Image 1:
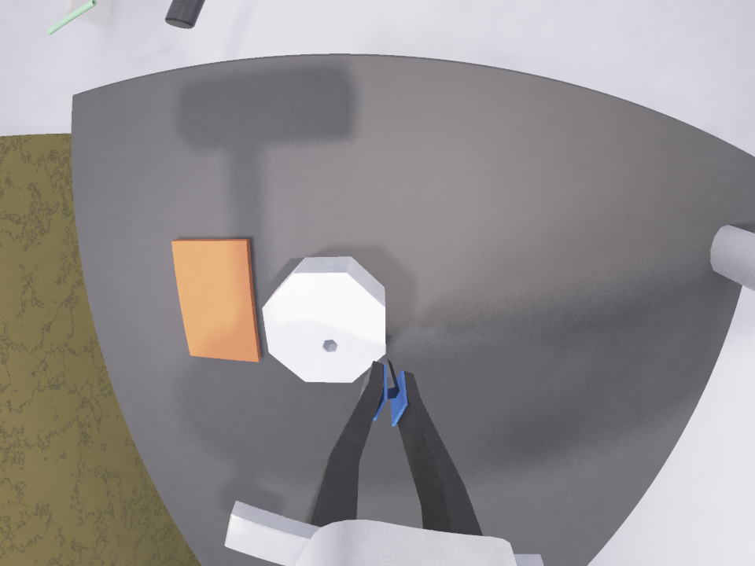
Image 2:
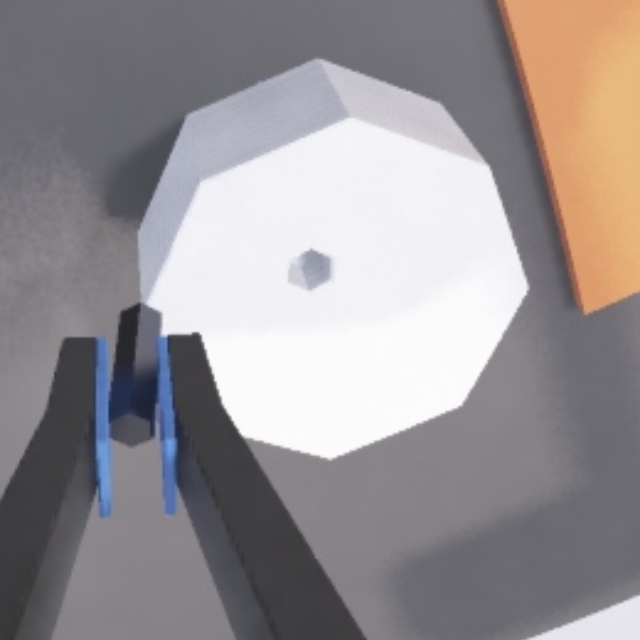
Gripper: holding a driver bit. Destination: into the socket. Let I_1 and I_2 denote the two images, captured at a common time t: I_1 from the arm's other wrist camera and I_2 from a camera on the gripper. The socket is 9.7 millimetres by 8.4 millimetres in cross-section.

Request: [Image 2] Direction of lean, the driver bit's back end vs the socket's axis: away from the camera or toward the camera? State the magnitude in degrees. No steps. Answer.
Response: away, 4°
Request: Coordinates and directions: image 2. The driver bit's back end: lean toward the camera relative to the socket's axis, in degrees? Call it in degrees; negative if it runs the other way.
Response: -4
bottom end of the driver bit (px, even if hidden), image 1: [384, 364]
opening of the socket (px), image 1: [330, 346]
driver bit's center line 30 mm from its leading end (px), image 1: [391, 391]
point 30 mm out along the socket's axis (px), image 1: [323, 373]
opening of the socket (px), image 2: [310, 272]
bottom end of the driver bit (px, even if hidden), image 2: [141, 319]
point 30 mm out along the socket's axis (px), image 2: [338, 357]
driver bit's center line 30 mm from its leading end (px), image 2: [130, 425]
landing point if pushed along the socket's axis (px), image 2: [140, 301]
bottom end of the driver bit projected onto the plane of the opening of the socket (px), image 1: [384, 358]
